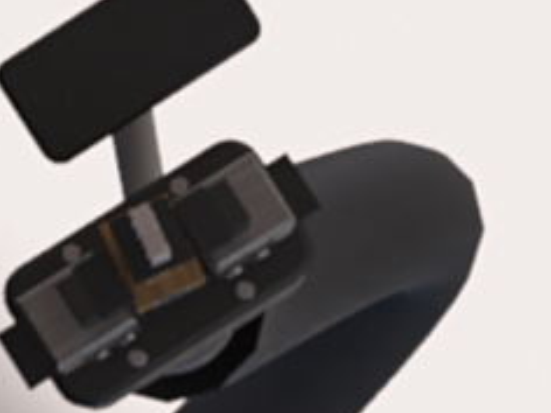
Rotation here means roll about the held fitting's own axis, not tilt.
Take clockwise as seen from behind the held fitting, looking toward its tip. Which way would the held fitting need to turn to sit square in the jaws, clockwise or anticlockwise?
Clockwise
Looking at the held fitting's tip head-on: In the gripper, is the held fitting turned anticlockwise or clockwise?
Clockwise
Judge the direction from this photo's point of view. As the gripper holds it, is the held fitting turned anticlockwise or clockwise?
Clockwise
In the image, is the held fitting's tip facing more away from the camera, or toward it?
Toward
